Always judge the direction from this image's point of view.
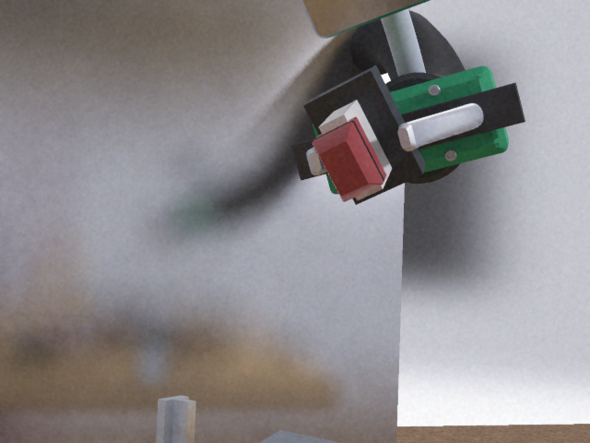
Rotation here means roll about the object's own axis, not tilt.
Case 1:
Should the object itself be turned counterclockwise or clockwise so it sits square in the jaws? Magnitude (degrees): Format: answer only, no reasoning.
11 degrees clockwise
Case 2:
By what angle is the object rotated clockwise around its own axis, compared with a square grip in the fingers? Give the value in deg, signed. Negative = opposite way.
-11
